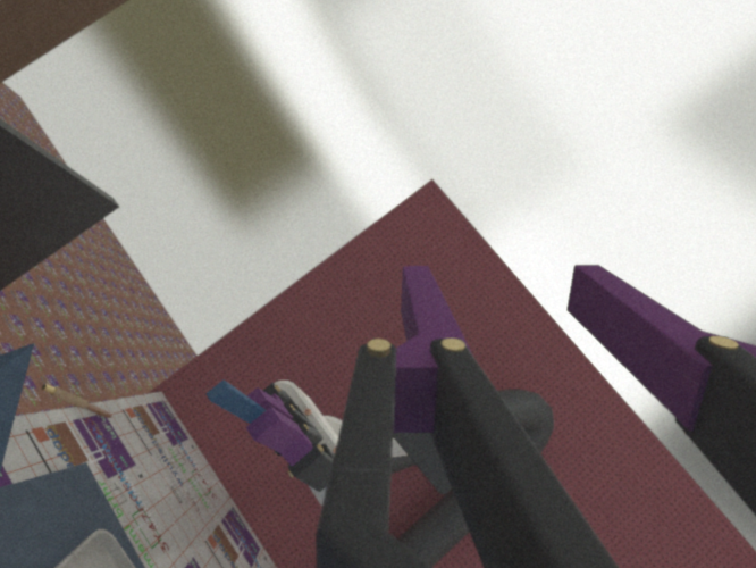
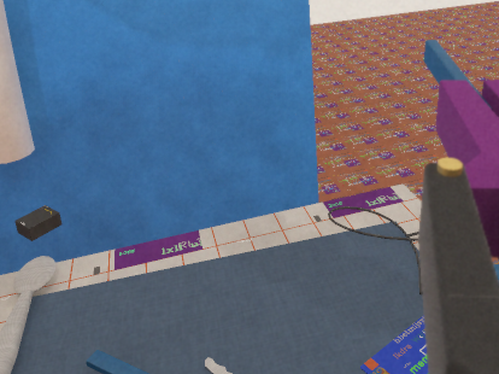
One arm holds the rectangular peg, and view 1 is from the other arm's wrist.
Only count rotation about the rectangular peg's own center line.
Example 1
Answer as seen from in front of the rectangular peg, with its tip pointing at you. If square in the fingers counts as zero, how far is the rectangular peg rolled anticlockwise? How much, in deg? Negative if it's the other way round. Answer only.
0
